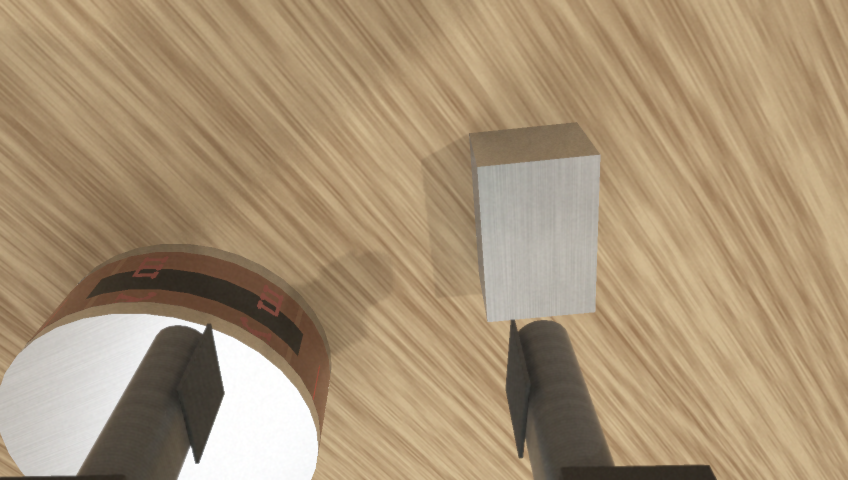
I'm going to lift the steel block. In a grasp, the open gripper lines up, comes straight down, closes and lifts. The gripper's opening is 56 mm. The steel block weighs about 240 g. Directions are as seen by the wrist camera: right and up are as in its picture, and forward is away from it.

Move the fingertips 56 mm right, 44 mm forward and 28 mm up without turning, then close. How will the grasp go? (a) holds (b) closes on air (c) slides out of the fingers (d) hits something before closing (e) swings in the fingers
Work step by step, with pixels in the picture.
Open fingertips: (486, 220) and (698, 218)
Their height above the table: 14 mm
Way in: a finger hits the steel block at (488, 243).
Answer: d

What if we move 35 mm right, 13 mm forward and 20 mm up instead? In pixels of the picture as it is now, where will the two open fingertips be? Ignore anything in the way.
(403, 254) and (664, 251)

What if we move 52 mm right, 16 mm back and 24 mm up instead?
(498, 234) and (827, 230)
